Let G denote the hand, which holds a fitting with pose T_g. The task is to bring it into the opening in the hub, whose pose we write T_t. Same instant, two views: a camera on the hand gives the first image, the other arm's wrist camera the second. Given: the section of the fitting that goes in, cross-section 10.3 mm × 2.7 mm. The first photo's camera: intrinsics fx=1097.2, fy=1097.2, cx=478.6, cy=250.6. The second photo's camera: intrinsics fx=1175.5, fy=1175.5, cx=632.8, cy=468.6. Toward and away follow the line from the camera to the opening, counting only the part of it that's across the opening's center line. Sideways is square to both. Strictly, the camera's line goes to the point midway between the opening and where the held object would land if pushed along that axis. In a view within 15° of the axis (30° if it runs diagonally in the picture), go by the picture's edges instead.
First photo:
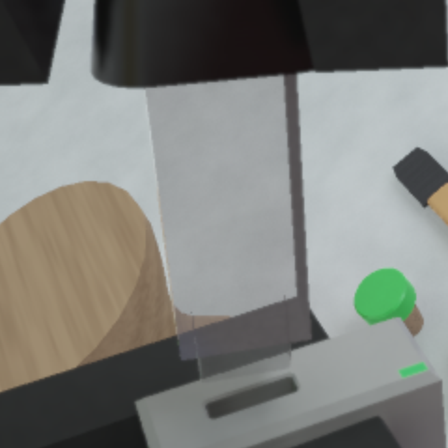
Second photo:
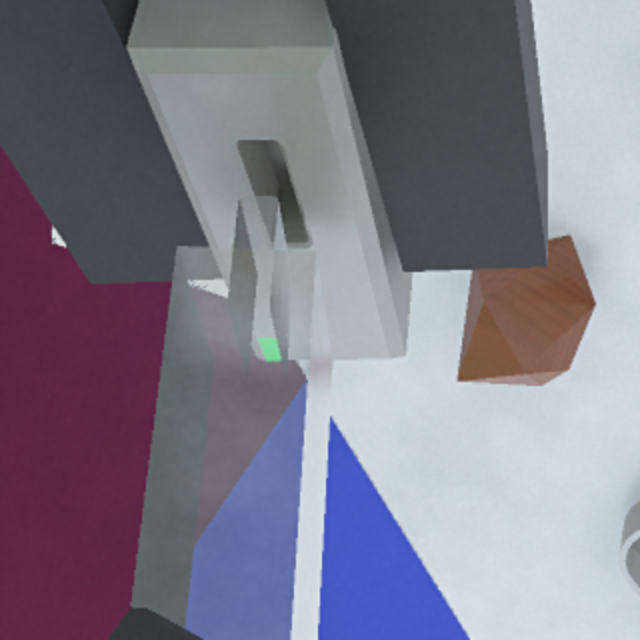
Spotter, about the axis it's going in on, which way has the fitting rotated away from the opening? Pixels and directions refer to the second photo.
Clockwise

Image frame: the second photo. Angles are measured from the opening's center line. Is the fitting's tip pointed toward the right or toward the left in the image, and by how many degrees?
Toward the left, 3.4°

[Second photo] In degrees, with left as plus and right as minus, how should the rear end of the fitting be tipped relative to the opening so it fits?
+3.4°

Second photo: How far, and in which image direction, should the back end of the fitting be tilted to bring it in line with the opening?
3.4° to the left

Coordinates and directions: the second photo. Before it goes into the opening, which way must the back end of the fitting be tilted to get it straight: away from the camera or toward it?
The back end must be tilted 4.4° toward the camera.

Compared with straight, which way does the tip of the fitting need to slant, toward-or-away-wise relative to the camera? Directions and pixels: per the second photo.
Away from the camera
